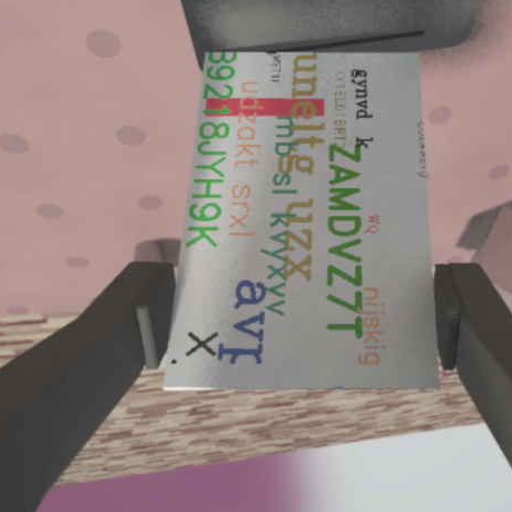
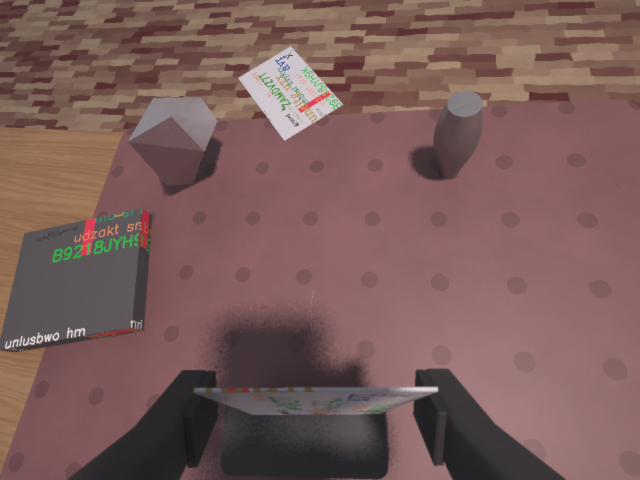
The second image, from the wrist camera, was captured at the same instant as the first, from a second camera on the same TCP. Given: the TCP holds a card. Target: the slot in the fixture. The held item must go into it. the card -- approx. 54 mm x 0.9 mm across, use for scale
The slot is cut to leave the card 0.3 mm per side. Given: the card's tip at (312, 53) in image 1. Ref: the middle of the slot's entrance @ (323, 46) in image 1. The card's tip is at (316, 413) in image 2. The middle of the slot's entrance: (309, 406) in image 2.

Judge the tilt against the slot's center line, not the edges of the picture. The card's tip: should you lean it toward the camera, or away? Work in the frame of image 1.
away

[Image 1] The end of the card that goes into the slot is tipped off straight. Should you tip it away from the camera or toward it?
away

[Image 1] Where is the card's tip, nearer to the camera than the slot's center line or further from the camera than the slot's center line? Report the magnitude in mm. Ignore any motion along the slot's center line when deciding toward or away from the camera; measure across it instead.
nearer, 3.4 mm

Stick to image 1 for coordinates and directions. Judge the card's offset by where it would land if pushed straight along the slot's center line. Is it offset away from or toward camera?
Toward

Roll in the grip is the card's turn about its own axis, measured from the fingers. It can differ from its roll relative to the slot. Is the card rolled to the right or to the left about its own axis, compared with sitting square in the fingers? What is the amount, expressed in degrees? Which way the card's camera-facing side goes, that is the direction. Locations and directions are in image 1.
0°

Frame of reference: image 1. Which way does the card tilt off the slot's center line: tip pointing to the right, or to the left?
right
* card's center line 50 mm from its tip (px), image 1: (306, 227)
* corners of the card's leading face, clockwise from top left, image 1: (211, 51), (413, 52), (412, 55), (211, 54)
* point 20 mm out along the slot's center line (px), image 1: (338, 100)
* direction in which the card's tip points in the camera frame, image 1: [0.00, -0.92, 0.40]
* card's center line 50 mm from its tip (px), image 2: (316, 403)
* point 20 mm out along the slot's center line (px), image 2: (299, 407)
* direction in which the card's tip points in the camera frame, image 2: [-0.01, 0.46, 0.89]
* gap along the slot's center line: 5.4 mm
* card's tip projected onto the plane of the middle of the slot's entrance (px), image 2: (318, 412)
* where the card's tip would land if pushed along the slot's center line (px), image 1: (308, 39)

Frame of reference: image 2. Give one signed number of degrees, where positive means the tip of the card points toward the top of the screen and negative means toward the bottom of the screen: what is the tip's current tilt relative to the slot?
-6
